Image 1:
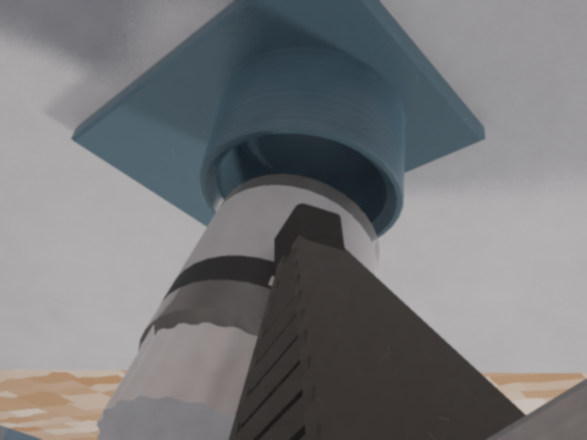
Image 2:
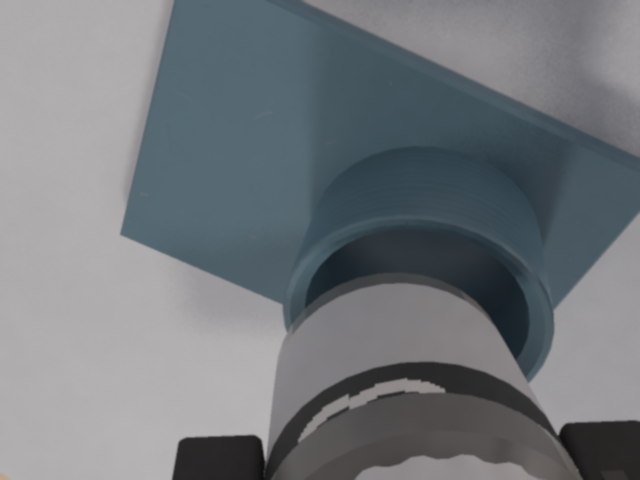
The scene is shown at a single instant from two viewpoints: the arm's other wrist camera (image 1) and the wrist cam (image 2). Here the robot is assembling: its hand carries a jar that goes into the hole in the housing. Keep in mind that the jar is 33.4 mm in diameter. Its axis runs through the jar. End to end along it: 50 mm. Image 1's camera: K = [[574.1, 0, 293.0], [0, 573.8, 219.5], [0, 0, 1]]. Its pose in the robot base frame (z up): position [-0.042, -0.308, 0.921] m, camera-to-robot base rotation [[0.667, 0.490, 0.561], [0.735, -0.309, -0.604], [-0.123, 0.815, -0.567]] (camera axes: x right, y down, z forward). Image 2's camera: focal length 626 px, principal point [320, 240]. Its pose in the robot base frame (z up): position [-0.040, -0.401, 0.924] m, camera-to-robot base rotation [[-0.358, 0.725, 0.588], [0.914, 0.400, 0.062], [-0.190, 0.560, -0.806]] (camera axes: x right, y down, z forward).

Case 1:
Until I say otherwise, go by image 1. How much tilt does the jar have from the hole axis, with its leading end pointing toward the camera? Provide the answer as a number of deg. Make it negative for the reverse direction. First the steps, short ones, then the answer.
If it were straight, the jar would be seen about 57° from end-on
It's seen about 42° from end-on
Its tail end leans 57 - 42 = 15° toward the camera, so its leading end points away from the camera
Final answer: -15

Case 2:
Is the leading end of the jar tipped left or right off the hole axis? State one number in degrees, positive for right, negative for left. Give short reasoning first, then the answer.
Leading end at [298, 239]
30 mm back along its center line: [251, 355]
If it were straight, that would be at [277, 385]
The difference has a component of 29.1 px left
At about 6.03 px/mm, that's 29.1 / 6.03 = 4.8 mm
Its tail end leans asin(4.8 / 30) = 9° that way, so its leading end points right
Final answer: 9

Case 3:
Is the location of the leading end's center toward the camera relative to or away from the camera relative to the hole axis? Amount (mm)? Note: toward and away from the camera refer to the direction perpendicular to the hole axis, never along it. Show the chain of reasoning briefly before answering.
Image 1: leading end at [298, 239], hole at [299, 200]
Image 2: leading end at [389, 370], hole at [412, 330]
Let g be the gap along the axis, d the offset away from image 1's camera, and s the offset to the right in image 1
s ≈ 0.8 mm
In image 1 it looks 7.8 mm out along the axis: 0.8 g + 0.6 d = 7.8
In image 2 it looks -2.8 mm across the axis (right is positive): -0.93 d + 0.37 s = -2.8
Solving: g = 7.3 mm, d = 3.3 mm
Final answer: Away, 3.3 mm
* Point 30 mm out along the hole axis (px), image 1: [279, 337]
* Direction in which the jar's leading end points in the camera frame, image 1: [0.26, -0.60, 0.76]
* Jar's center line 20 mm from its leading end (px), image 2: [407, 462]
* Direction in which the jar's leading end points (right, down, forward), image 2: [-0.01, -0.35, 0.94]
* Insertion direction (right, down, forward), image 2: [0.19, -0.56, 0.81]
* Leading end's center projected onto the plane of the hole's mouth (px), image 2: [393, 337]
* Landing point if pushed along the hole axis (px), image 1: [302, 210]

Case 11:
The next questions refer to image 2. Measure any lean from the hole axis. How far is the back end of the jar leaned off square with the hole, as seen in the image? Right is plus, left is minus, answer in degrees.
11°

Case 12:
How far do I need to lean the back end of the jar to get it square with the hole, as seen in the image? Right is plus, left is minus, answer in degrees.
-11°
